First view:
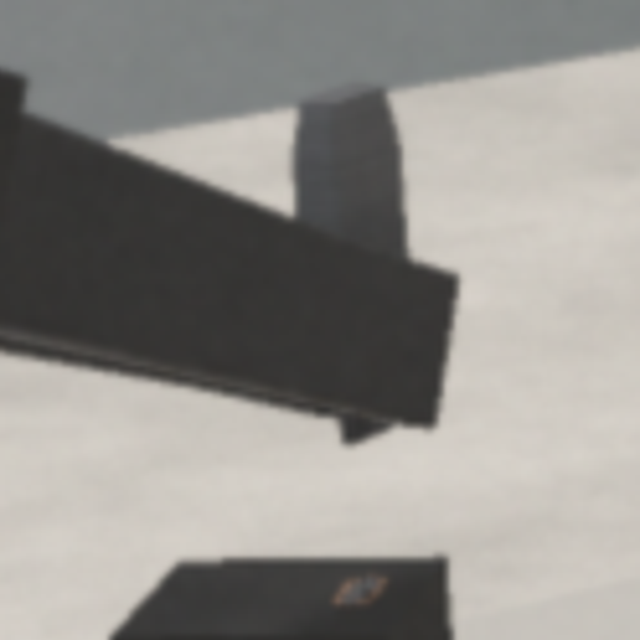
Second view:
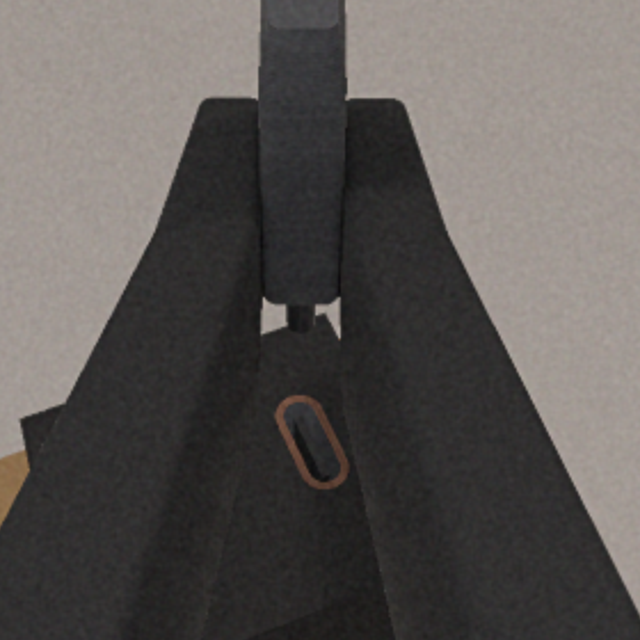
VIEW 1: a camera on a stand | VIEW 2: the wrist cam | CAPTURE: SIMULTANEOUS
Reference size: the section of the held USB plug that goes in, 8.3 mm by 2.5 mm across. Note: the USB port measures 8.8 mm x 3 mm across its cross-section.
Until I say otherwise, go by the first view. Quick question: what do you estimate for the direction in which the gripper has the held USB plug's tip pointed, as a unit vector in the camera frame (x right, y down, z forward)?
[0.07, 0.99, 0.10]
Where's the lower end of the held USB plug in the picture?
[368, 436]
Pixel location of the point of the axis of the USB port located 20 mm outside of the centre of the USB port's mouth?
[346, 410]
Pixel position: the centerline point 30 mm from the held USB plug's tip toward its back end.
[347, 165]
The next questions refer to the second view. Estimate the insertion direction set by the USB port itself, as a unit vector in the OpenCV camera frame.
[-0.02, 0.72, 0.70]
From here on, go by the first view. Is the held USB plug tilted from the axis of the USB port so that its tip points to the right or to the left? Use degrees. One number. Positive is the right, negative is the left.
0
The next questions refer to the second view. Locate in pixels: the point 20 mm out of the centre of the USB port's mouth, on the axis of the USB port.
[314, 311]
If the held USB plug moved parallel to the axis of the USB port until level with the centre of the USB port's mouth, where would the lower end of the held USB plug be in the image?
[300, 396]
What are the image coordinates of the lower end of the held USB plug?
[301, 295]
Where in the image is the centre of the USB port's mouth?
[311, 441]
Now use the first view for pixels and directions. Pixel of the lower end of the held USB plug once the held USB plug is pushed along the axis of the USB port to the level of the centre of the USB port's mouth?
[378, 577]
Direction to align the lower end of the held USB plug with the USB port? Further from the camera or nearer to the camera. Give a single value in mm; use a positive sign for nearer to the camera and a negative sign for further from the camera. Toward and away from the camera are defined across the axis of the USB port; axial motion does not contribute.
4.5
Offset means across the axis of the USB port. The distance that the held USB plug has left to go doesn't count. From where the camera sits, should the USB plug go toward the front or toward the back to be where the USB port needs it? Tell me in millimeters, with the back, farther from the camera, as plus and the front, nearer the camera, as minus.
-4.5 mm
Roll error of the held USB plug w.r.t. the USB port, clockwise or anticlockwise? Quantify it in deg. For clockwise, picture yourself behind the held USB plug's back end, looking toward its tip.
Clockwise, 23°
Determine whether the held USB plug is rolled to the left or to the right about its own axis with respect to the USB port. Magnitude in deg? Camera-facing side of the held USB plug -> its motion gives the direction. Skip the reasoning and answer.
Left, 23°
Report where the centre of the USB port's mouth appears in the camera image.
[360, 591]
